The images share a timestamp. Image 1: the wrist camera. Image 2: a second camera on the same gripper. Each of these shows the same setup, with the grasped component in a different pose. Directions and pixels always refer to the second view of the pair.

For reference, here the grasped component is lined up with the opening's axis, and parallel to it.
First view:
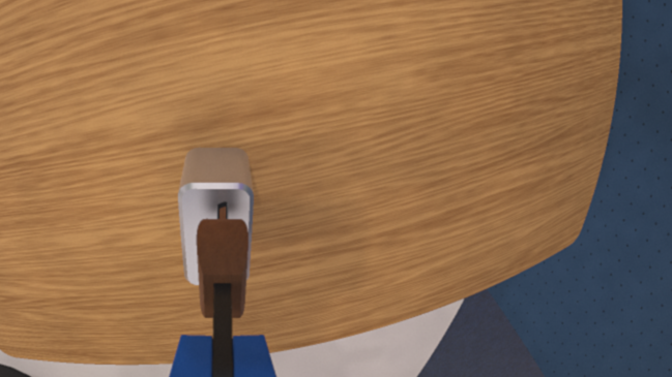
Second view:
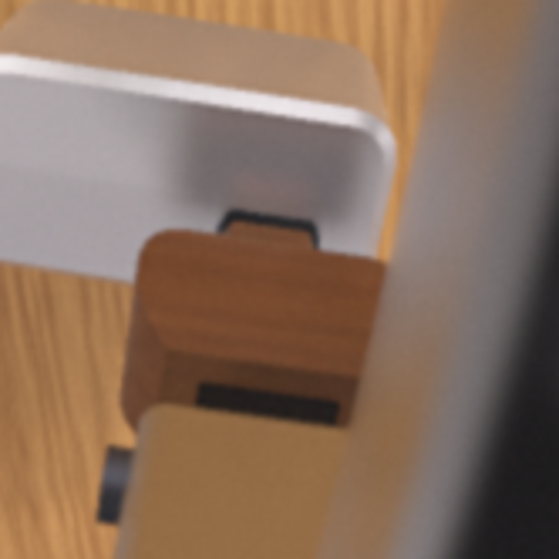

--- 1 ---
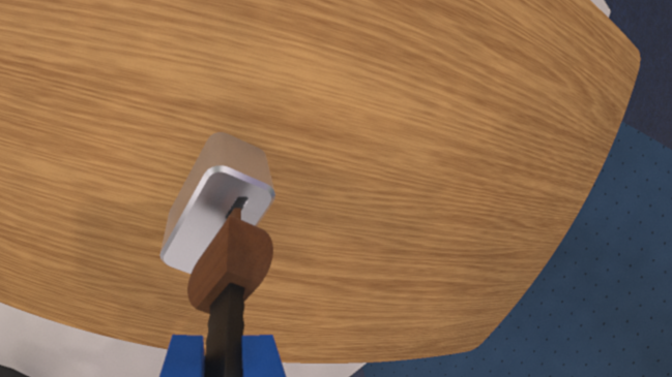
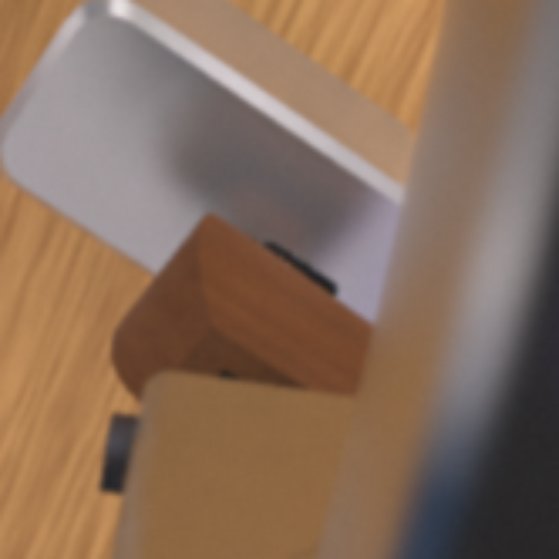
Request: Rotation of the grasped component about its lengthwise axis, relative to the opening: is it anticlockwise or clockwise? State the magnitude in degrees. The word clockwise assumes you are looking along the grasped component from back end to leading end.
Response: 1 degree clockwise

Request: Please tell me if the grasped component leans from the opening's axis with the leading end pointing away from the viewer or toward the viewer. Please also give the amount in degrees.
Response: 3 degrees away

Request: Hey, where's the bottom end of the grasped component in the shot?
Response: (270, 260)

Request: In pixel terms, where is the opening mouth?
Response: (295, 275)

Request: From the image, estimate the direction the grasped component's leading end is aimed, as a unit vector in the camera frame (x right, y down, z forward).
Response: [0.04, -0.28, 0.96]

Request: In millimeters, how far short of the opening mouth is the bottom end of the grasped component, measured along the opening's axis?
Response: 0 mm
